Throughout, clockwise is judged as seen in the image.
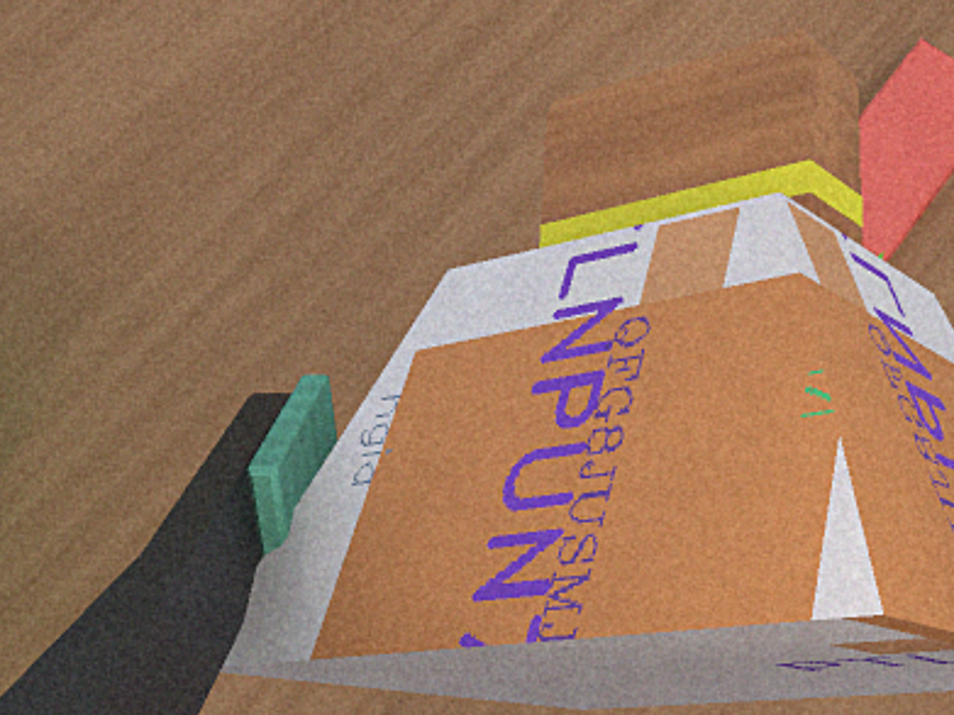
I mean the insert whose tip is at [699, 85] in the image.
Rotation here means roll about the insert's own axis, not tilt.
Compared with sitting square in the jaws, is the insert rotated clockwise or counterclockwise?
counterclockwise
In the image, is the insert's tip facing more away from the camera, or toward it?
away
